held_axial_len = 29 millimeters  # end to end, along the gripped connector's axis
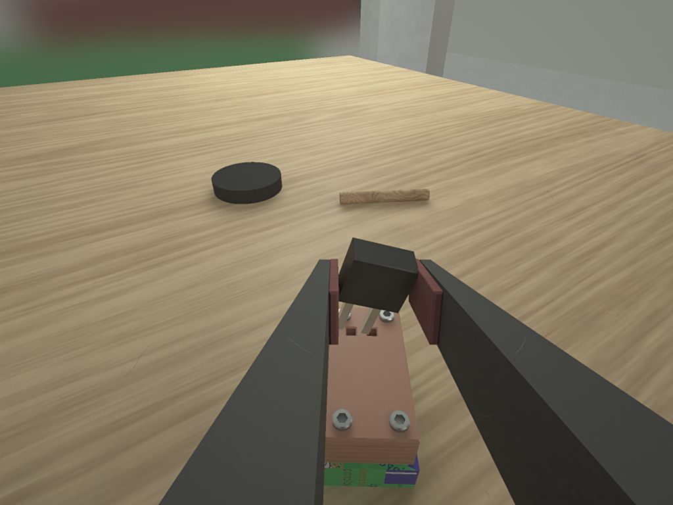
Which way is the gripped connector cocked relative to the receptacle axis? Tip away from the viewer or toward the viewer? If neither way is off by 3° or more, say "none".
none

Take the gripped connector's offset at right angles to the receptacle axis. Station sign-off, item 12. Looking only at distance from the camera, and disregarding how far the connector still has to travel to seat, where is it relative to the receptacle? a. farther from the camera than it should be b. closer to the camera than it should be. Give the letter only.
b

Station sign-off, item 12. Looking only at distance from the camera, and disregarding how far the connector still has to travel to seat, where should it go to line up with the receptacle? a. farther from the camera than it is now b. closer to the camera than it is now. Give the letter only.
a

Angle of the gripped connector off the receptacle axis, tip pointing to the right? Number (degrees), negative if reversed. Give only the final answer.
-16

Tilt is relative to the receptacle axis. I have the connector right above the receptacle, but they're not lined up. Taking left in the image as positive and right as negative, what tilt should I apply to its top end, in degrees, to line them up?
16°

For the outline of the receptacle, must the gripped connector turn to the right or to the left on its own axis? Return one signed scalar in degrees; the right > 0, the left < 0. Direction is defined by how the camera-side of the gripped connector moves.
-1
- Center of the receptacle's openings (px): (361, 331)
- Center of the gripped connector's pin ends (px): (351, 328)
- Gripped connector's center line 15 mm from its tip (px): (367, 293)
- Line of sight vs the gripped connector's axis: 44°
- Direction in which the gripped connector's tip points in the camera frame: [-0.27, 0.76, 0.59]
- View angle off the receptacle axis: 41°
